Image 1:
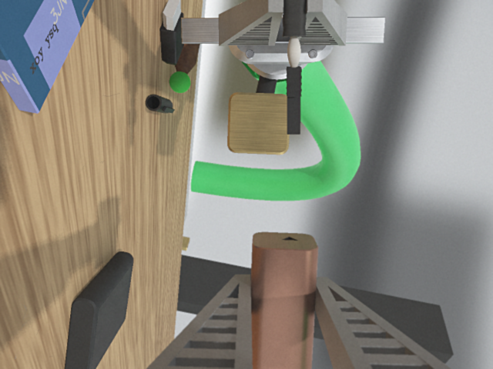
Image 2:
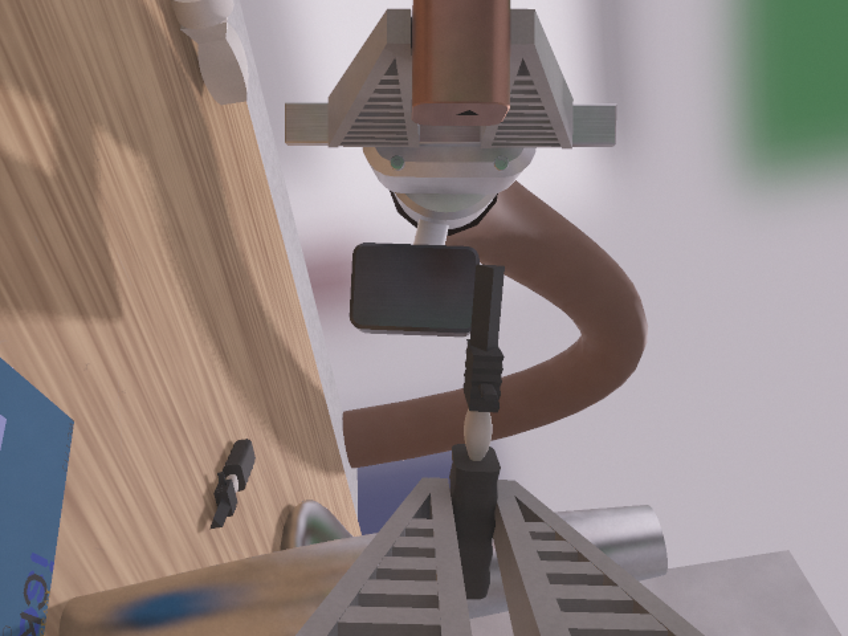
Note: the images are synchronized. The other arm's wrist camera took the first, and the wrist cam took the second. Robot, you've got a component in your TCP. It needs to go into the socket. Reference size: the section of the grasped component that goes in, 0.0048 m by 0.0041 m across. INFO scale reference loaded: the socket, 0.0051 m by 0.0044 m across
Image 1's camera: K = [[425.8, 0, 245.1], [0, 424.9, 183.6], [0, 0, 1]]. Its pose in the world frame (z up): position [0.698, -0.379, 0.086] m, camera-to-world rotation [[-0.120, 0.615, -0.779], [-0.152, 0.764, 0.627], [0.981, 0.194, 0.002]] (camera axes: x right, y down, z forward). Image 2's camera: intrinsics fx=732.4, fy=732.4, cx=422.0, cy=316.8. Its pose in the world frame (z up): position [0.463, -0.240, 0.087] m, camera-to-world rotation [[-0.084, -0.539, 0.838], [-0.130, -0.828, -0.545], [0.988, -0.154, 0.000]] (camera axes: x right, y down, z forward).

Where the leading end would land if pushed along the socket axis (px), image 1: x=289, y=219
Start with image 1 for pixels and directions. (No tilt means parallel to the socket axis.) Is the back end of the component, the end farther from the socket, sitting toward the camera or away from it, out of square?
Toward the camera
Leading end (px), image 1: x=293, y=133
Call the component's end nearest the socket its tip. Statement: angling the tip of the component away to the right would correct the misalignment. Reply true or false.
false
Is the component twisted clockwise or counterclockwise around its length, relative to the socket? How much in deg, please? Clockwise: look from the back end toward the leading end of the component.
Hard to tell from this view: somewhere between 6° clockwise and 29° counterclockwise. A closer look or another angle would help.
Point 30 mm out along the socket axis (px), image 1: x=294, y=139
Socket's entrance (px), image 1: x=289, y=238
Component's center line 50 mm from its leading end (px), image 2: x=467, y=548
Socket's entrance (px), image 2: x=468, y=113
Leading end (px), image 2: x=491, y=266
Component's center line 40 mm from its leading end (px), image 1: x=294, y=13
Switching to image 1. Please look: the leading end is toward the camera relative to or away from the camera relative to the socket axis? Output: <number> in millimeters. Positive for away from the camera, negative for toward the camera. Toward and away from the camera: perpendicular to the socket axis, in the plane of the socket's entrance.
28.3
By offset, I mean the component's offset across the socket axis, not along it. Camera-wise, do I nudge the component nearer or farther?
nearer
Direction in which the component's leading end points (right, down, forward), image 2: [0.06, -0.98, -0.20]
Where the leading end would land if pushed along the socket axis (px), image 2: x=493, y=70
